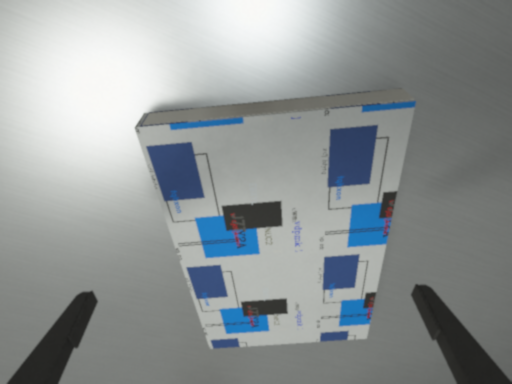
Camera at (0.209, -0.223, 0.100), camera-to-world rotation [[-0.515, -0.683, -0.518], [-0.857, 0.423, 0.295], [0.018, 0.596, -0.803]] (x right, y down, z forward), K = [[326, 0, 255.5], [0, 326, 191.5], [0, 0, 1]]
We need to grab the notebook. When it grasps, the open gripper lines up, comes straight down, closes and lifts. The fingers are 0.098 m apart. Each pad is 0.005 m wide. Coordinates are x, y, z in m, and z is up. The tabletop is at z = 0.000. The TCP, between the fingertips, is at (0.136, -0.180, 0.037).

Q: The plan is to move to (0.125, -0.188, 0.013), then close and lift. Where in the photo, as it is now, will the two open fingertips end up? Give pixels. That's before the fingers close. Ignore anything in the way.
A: (156, 248) and (415, 243)

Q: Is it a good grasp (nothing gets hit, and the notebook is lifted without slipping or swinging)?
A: No

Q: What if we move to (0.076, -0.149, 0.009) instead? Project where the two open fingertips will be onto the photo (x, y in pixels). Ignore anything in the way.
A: (163, 330) and (359, 325)

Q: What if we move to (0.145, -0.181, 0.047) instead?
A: (57, 309) and (421, 301)

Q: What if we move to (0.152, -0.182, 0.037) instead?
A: (55, 262) and (405, 255)
